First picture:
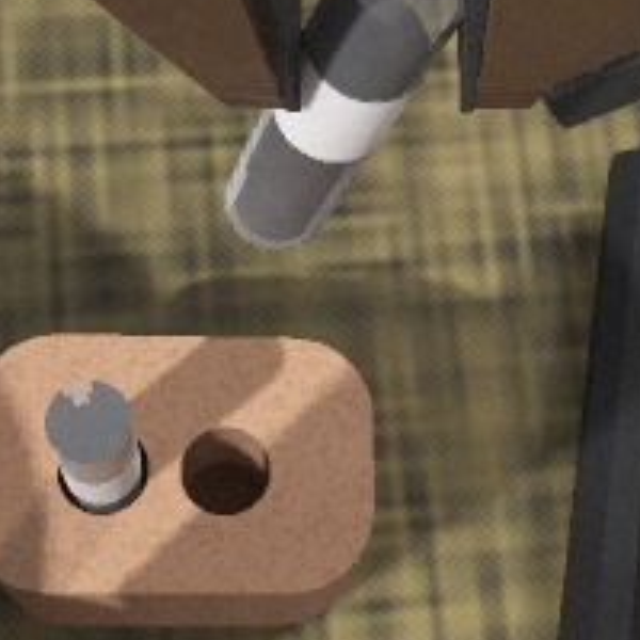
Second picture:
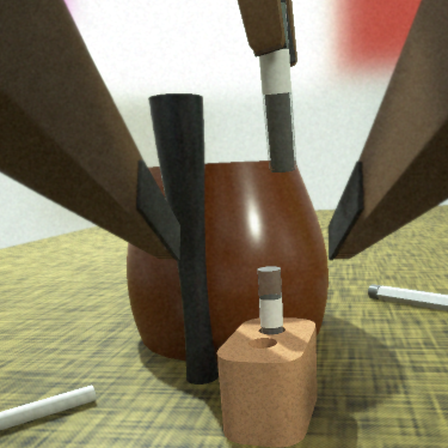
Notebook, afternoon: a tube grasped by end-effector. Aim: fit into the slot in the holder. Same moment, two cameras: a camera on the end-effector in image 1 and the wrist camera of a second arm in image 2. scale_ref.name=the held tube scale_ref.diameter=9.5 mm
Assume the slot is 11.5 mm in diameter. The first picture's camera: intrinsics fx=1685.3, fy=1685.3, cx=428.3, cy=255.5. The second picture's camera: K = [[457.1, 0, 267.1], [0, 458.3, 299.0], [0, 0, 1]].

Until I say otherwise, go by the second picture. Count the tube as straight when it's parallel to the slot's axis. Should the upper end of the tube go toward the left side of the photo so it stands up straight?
No
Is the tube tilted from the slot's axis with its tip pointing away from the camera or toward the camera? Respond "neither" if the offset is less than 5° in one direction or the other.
away
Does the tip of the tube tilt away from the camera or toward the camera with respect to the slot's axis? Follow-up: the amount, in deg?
away, 9.1°
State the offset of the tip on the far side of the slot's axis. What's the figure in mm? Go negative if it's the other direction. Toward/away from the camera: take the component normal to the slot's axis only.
-7
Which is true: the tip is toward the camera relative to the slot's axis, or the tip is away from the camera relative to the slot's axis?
toward
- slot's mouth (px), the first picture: (225, 471)
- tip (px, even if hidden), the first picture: (273, 206)
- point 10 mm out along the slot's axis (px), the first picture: (226, 454)
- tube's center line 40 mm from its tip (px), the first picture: (382, 20)
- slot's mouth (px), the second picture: (262, 342)
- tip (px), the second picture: (283, 170)
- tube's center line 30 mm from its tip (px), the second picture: (275, 72)
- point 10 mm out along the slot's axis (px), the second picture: (261, 318)
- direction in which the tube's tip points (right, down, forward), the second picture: [0.10, 0.90, 0.42]
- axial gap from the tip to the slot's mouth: 65 mm
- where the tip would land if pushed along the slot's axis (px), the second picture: (290, 347)
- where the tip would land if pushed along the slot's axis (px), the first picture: (257, 381)
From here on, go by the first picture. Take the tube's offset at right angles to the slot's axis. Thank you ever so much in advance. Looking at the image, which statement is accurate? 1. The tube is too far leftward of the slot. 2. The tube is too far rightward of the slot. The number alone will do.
2
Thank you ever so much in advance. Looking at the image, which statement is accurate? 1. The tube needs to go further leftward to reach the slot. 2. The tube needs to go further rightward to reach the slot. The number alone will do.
1
